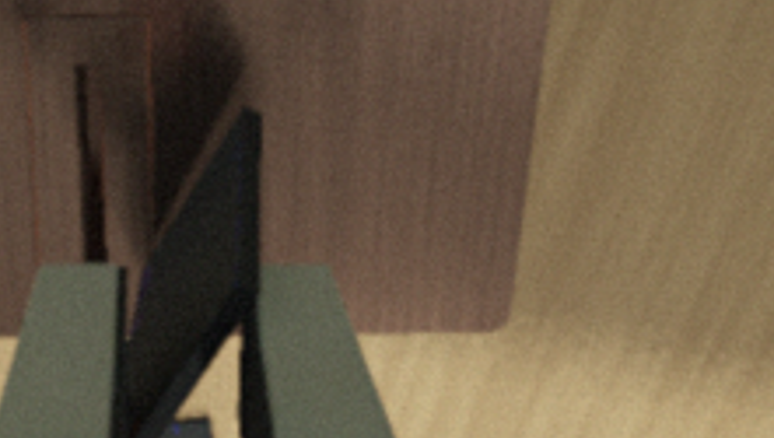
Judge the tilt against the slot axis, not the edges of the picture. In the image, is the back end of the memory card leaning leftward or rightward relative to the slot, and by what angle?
Leftward, 6°
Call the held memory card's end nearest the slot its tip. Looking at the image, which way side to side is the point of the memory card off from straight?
Right
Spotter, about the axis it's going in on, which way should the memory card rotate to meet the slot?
Counterclockwise
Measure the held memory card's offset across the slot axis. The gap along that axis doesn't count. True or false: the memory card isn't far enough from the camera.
False
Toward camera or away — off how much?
2.5 mm away from the camera.
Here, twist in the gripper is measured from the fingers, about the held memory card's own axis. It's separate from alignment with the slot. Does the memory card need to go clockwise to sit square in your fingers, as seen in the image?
No
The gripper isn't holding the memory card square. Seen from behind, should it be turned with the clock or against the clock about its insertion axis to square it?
It should be turned against the clock.
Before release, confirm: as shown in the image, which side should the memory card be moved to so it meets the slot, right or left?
Left
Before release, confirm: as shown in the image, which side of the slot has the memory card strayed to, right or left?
Right
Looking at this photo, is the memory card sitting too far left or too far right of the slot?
It's sitting too far right.
